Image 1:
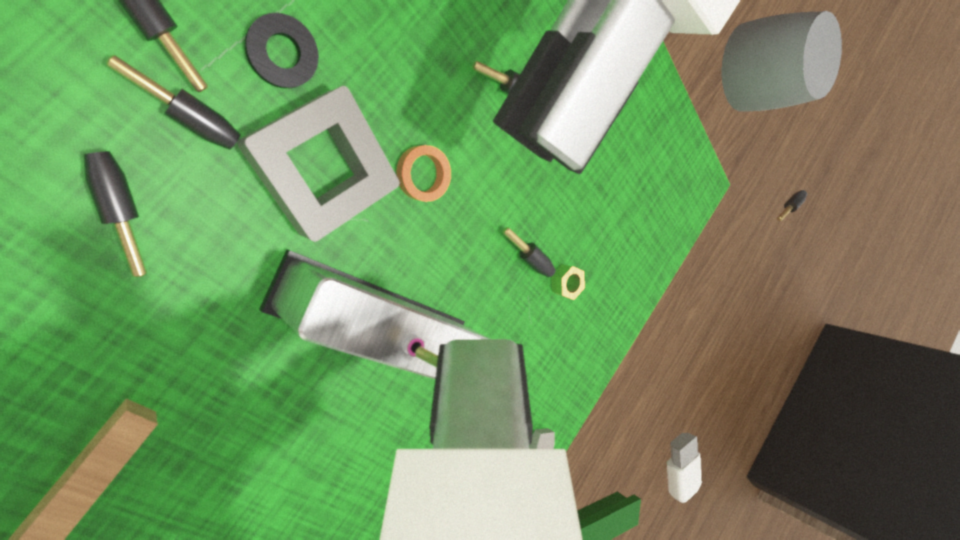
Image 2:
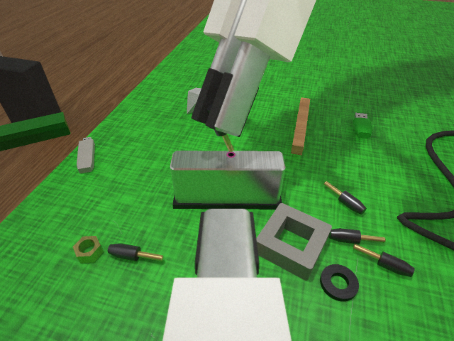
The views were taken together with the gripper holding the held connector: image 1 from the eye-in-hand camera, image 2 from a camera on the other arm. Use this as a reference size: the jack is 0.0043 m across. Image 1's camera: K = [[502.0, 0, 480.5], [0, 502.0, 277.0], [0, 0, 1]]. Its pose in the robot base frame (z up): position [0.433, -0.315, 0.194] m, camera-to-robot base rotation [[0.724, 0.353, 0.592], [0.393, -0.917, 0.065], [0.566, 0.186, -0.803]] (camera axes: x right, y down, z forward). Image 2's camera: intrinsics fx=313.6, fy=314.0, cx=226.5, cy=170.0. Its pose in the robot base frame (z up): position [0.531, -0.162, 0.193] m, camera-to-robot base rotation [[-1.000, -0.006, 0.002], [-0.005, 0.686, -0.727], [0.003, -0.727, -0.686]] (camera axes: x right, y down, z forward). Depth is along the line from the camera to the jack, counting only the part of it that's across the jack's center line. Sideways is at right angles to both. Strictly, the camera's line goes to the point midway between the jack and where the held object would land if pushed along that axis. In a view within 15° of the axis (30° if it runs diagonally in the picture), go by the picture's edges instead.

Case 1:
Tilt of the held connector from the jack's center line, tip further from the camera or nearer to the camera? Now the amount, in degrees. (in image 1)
nearer, 20 degrees
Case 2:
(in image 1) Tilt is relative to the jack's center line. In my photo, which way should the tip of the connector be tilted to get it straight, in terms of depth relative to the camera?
Away from the camera
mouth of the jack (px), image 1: [416, 347]
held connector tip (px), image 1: [418, 351]
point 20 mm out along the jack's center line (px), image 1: [445, 366]
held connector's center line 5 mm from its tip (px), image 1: [429, 357]
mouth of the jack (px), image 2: [231, 154]
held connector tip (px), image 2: [231, 150]
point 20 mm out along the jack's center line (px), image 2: [231, 132]
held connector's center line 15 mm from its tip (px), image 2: [224, 135]
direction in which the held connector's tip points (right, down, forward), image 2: [0.35, 0.68, 0.64]
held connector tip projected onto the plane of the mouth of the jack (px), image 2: [231, 154]
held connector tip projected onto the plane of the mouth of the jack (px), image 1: [414, 348]
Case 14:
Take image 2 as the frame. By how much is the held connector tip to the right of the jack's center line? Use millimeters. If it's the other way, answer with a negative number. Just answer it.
0.5
